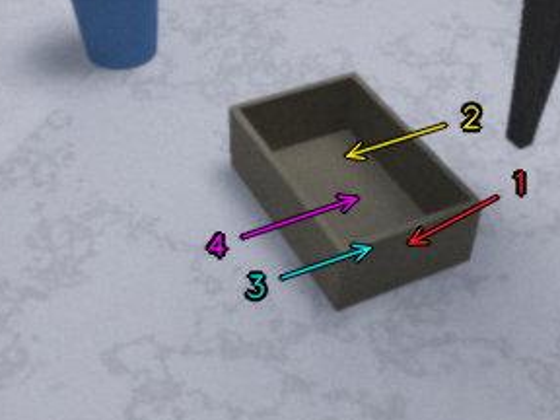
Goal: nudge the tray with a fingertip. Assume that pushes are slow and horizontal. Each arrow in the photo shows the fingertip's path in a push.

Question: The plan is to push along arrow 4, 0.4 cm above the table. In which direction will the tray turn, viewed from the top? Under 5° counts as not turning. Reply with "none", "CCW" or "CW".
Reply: none
